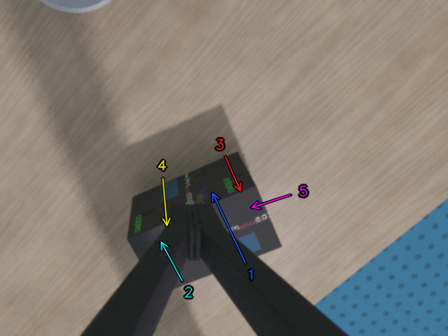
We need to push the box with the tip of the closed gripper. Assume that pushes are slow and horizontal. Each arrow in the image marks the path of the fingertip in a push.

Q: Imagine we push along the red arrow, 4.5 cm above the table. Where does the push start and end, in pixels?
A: From (225, 156) to (240, 190)

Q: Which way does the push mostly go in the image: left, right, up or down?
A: down

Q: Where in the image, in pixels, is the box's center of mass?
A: (200, 219)

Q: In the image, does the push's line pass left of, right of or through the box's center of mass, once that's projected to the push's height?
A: Right of it

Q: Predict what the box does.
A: It slides, and turns clockwise by about 20° (seen from above).
